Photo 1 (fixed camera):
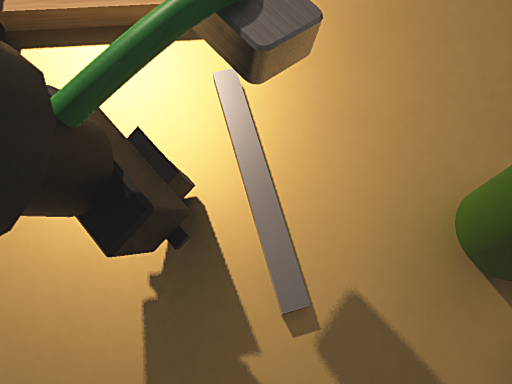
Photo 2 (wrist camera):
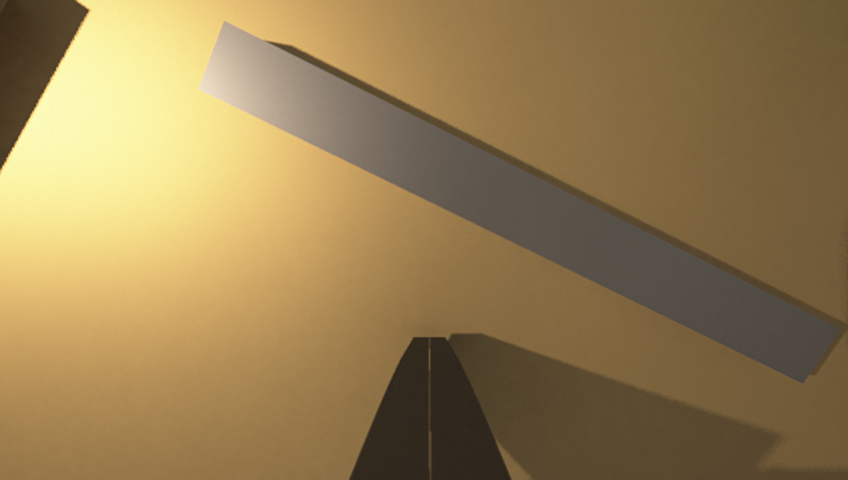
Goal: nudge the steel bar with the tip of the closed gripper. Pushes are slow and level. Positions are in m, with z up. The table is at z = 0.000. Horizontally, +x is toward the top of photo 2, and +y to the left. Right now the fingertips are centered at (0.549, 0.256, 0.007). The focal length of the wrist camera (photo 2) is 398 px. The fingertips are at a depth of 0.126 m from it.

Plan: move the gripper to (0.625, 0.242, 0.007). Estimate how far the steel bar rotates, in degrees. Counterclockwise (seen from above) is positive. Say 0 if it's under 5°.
-22
